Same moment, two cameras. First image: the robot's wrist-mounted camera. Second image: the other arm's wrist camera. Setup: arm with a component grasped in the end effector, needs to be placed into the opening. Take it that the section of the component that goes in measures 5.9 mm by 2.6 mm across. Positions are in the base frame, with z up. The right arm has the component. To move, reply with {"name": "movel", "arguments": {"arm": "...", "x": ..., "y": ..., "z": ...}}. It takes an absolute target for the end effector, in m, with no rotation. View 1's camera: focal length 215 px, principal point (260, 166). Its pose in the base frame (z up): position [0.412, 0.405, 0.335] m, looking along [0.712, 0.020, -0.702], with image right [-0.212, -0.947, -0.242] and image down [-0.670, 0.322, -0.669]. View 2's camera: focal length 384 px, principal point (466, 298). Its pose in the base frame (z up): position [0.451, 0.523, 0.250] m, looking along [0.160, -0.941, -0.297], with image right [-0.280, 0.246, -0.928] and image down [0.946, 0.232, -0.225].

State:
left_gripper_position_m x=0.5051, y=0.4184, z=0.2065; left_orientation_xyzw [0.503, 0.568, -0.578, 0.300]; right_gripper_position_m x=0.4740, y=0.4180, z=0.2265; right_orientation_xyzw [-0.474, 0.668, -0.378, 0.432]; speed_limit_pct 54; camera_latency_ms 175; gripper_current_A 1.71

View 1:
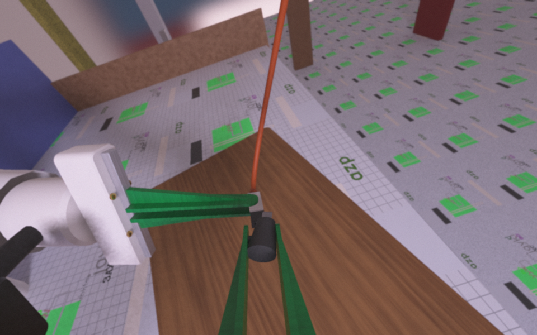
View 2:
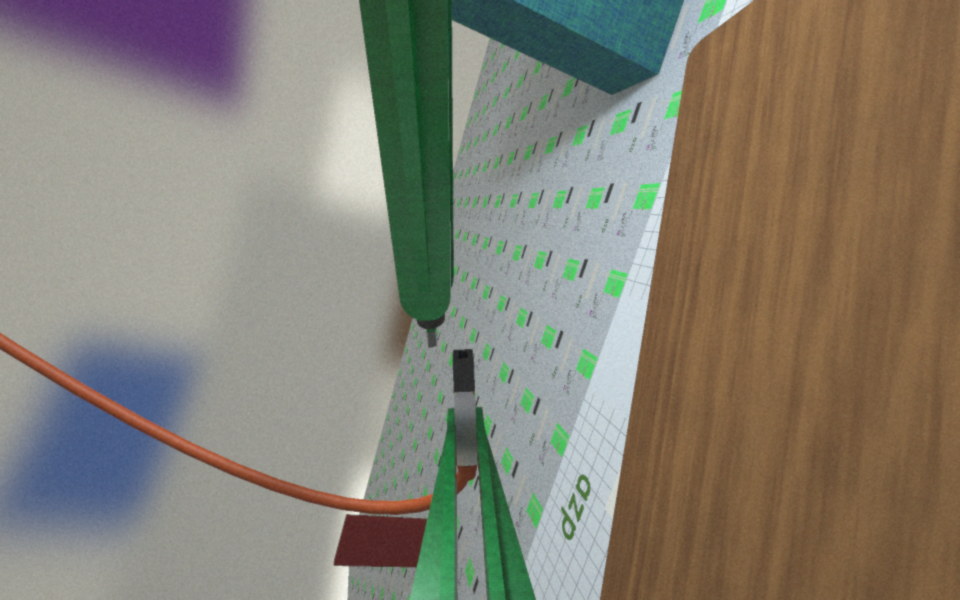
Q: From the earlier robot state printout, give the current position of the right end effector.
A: x=0.4740, y=0.4180, z=0.2265
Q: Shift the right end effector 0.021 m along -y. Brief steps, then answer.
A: Now at x=0.4740, y=0.4180, z=0.2265
Move by x=0.0000, y=-0.0210, z=0.0000
x: 0.4740 + 0.0000 = 0.4740
y: 0.4180 - 0.0210 = 0.3970
z: 0.2265 + 0.0000 = 0.2265
Final answer: {"name": "movel", "arguments": {"arm": "right", "x": 0.4740, "y": 0.3970, "z": 0.2265}}
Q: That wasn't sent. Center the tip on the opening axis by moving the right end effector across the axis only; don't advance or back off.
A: {"name": "movel", "arguments": {"arm": "right", "x": 0.4716, "y": 0.4257, "z": 0.2195}}
